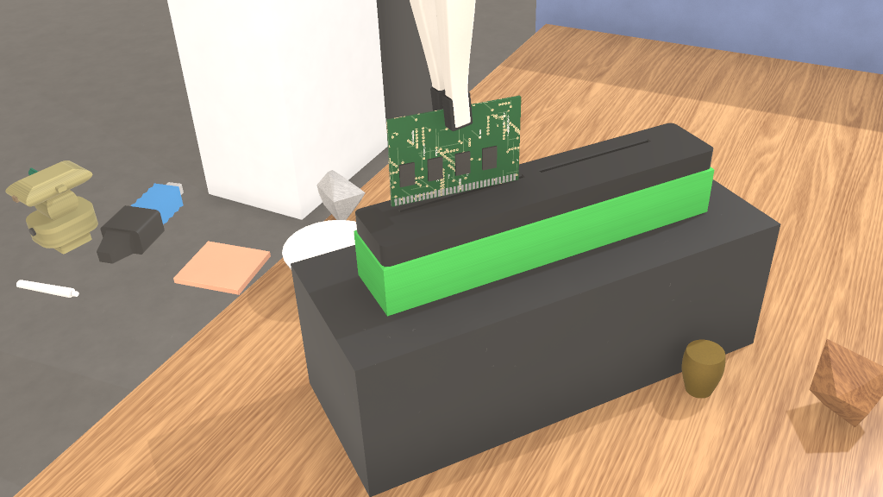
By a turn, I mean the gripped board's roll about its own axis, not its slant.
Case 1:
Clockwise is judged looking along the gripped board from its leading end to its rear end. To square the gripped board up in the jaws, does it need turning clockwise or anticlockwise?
Clockwise

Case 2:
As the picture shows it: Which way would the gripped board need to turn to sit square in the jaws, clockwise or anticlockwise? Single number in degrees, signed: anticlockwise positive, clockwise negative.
9
